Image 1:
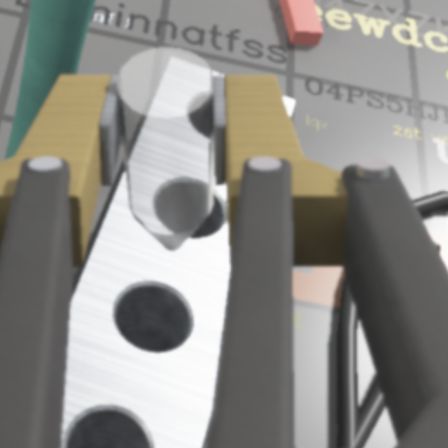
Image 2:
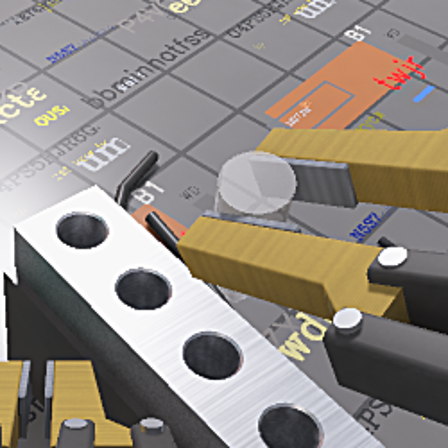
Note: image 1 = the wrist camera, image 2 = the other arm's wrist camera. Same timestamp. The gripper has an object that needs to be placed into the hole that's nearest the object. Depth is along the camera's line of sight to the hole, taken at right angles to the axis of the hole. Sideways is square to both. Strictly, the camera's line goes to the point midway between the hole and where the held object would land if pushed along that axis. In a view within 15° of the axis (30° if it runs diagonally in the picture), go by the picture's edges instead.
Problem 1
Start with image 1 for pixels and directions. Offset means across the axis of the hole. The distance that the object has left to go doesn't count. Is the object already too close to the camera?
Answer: Yes
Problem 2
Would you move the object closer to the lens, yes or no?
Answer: No
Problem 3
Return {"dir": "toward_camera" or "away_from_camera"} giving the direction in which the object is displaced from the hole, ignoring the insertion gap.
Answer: {"dir": "toward_camera"}
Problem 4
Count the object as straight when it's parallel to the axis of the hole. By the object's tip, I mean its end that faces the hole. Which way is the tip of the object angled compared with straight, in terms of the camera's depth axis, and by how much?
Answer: Away from the camera, 4°
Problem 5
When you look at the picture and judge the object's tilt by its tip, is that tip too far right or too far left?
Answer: The tip is too far right.
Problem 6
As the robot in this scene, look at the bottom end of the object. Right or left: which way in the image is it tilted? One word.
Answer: right
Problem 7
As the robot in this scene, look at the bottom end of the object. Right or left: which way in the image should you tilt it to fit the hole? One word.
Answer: left
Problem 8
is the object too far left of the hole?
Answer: yes
